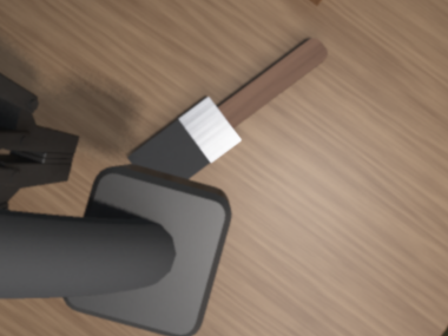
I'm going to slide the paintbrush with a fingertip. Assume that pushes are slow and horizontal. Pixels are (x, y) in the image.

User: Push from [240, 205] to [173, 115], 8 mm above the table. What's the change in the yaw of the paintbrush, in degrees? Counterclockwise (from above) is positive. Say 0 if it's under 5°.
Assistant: -36

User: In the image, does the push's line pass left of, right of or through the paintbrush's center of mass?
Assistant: Left of it

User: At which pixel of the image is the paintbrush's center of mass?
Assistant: [221, 121]

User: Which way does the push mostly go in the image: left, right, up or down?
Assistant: up
